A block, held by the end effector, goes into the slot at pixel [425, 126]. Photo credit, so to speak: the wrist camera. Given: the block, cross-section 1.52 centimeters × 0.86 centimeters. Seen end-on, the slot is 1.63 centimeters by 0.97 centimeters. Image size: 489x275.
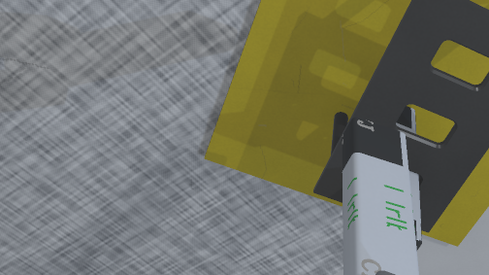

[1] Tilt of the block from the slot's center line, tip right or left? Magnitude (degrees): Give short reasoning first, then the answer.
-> Tip at (373, 136)
30 mm back along its center line: (378, 224)
If it were straight, that would be at (372, 215)
The difference has a component of 5.7 px right
At about 4.38 px/mm, that's 5.7 / 4.38 = 1.3 mm
Its back end leans asin(1.3 / 30) = 2° that way, so its tip points left
=> Left, 2°

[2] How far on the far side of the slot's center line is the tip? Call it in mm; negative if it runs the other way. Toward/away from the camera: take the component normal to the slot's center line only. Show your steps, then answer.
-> Tip at (373, 136), slot at (425, 126)
Gap along the axis ≈ 23.4 mm
Pushed straight in, it lands at (375, 86)
Its miss has a component of 40.9 px towards the camera
Scale that way ≈ 2.96 px/mm
Offset = 40.9 / 2.96 = 13.8 mm
=> -13.8

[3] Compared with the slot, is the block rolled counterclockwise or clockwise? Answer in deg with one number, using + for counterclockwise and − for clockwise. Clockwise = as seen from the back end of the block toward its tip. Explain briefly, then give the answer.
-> Across its tip, its midline runs from (346, 127) to (400, 145)
Matched to the slot, that would run from (346, 127) to (400, 145)
So it's rolled about 0°
=> 0

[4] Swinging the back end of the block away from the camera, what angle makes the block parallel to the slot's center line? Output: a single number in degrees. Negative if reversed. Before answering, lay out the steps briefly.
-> If it were straight, the block would be seen about 36° from end-on
It's seen about 42° from end-on
Its back end leans 42 - 36 = 6° away from the camera, so its tip points towards the camera
=> -6

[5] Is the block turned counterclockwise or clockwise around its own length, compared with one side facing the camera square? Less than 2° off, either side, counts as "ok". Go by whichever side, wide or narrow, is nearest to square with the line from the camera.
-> Clockwise
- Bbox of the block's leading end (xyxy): [340, 115, 407, 156]
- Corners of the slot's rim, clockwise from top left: (407, 103), (457, 124), (441, 148), (393, 128)
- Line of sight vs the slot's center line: 35°
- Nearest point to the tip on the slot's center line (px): (428, 177)
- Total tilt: 6°
